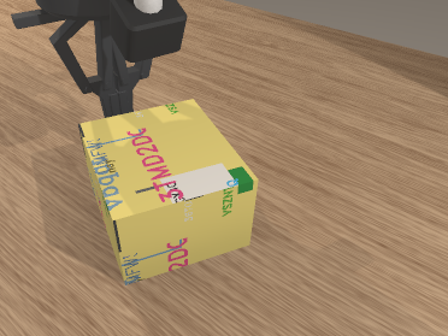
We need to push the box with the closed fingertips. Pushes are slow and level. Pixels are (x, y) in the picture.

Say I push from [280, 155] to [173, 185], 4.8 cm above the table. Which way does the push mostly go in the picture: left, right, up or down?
left

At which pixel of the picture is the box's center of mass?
[162, 183]

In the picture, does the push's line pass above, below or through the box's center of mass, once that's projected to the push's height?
Below it

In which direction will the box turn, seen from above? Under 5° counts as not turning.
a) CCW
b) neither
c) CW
c
